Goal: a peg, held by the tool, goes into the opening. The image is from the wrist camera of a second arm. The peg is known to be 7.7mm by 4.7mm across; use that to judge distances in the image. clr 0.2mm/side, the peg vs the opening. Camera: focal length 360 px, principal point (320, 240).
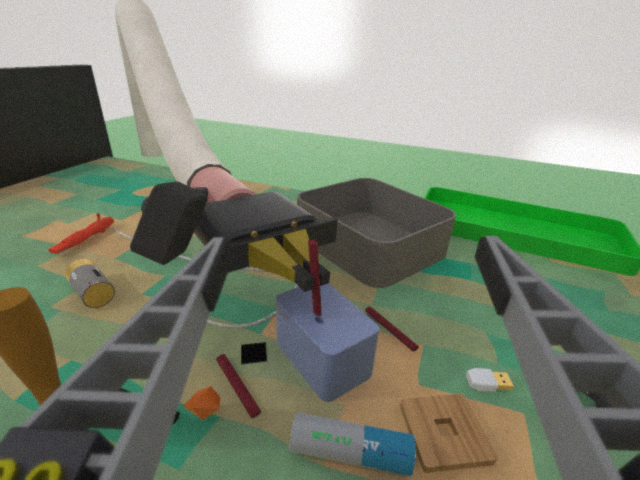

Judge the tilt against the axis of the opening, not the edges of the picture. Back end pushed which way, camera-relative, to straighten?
Away from the camera.
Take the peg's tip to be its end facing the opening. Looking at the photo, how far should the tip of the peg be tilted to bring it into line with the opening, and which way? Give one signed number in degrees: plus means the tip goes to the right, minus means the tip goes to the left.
-5°
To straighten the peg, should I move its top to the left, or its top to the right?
Top to the right
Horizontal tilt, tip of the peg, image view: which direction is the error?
Right
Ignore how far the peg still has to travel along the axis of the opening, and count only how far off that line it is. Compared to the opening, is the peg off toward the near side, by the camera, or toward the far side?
Toward the far side, 4 mm.
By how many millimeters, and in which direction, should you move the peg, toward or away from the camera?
4 mm toward the camera
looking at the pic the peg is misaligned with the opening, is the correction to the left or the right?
to the right
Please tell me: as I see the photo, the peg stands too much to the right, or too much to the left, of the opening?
Too much to the left
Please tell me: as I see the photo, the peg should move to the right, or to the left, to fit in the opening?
To the right
